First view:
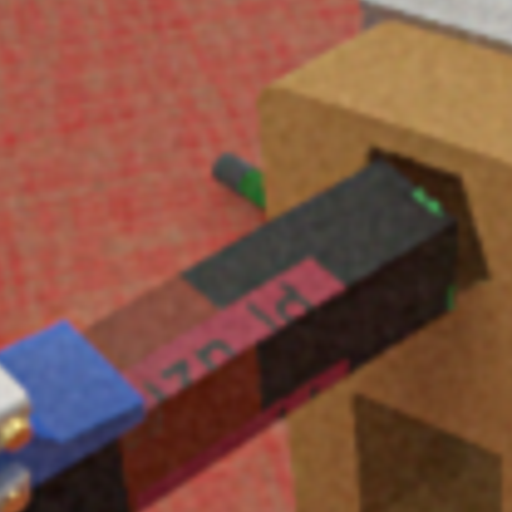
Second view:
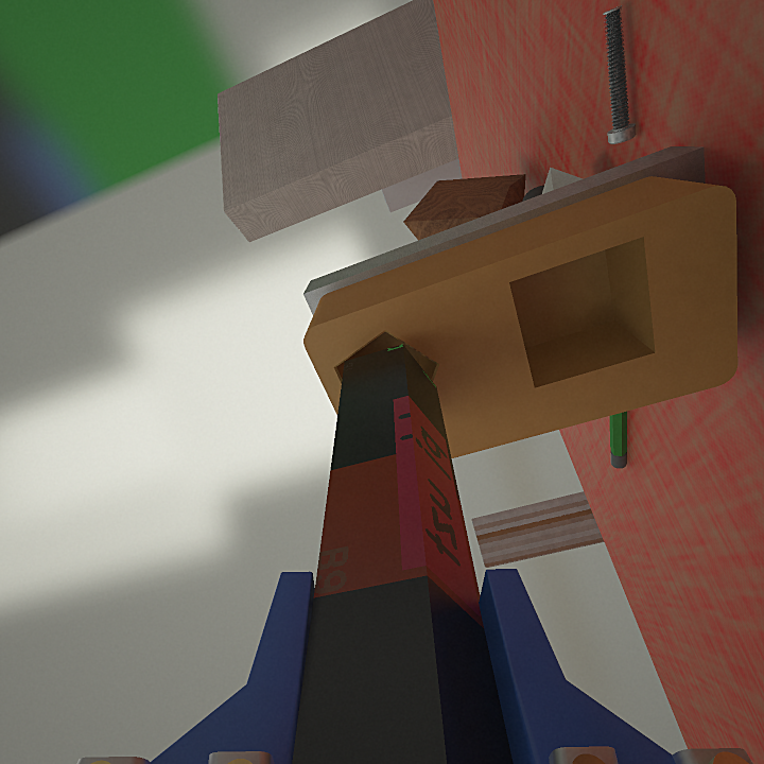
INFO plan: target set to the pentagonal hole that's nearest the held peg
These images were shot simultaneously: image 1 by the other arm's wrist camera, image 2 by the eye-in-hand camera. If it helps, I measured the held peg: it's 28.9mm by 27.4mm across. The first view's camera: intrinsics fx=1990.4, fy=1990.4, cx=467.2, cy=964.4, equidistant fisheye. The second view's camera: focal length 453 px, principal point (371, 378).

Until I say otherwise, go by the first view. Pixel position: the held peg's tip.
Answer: (407, 236)
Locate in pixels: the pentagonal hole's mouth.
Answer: (416, 227)
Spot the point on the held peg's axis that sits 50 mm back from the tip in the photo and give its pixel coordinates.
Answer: (193, 365)
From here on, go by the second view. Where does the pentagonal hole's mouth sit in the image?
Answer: (386, 380)
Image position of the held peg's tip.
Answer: (386, 384)
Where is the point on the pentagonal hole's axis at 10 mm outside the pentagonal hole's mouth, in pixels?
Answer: (386, 397)
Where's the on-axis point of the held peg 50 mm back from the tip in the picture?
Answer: (390, 510)
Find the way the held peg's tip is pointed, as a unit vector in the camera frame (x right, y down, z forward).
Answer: [0.01, -0.52, 0.86]
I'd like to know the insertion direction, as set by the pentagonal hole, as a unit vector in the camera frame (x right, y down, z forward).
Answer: [0.03, -0.47, 0.88]
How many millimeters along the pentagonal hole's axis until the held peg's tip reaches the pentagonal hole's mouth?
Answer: 3.3 mm
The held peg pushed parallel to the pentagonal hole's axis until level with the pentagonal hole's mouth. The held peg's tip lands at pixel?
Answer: (386, 379)
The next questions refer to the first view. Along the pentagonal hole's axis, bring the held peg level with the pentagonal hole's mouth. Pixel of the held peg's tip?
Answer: (419, 228)
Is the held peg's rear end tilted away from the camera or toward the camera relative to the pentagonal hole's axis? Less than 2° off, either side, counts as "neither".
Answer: Away
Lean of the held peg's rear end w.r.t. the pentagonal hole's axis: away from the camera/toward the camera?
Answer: Away
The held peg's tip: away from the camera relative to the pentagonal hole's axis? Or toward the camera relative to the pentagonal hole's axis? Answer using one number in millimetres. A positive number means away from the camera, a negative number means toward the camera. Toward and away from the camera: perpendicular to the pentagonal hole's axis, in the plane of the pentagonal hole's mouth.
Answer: -0.3
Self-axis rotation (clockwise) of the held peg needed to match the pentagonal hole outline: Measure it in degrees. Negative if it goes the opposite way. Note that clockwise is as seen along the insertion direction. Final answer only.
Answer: -20
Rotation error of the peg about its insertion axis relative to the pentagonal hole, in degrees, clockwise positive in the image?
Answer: +20
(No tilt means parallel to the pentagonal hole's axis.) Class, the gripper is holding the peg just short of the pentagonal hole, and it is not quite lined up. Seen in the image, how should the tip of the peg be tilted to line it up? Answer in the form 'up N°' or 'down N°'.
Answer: up 3°
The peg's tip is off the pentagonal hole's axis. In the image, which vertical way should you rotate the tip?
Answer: Up
